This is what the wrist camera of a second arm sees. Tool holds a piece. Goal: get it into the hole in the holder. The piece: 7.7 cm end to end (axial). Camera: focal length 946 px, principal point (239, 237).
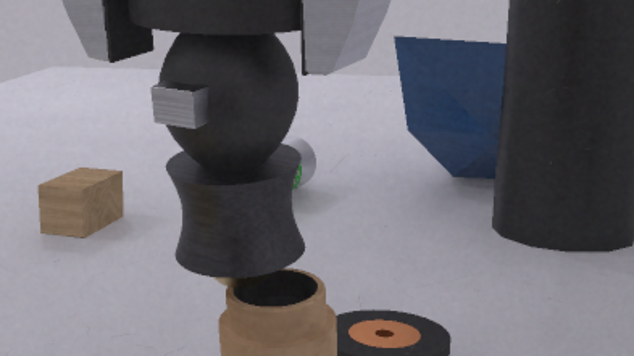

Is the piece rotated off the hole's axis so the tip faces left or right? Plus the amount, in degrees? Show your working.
Tip at (242, 275)
50 mm back along its center line: (224, 42)
If it were straight, that would be at (225, 40)
The difference has a component of 0.8 px left
At about 5.2 px/mm, that's 0.8 / 5.2 = 0.2 mm
Its rear end leans asin(0.2 / 50) = 0° that way
Answer: 0 degrees

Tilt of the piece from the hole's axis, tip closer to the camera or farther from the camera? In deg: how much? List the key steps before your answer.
If it were straight, the piece would be seen about 65° from end-on
It's seen about 64° from end-on
Its rear end leans 65 - 64 = 1° closer to the camera, so its tip points farther from the camera
Answer: 1 degree farther

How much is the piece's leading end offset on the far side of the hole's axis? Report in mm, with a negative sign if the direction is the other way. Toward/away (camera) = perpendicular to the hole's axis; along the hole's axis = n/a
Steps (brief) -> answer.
Tip at (242, 275), hole at (275, 287)
Gap along the axis ≈ 0.2 mm
Pushed straight in, it lands at (242, 276)
Its miss has a component of 13.2 px farther from the camera
Scale that way ≈ 2.03 px/mm
Offset = 13.2 / 2.03 = 6.5 mm
Answer: 6.5

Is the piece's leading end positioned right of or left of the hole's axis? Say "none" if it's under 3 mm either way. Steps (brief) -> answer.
Tip at (242, 275), hole at (275, 287)
Gap along the axis ≈ 0.2 mm
Pushed straight in, it lands at (242, 276)
Its miss has a component of 32.3 px left
Scale that way ≈ 4.77 px/mm
Offset = 32.3 / 4.77 = 6.8 mm
Answer: left
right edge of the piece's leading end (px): (268, 273)
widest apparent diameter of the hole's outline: 85 px
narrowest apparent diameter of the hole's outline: 37 px
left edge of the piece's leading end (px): (216, 277)
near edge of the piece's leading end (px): (242, 287)
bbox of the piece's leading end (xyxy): [216, 264, 268, 287]
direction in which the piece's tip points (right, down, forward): [0.07, 0.91, 0.41]
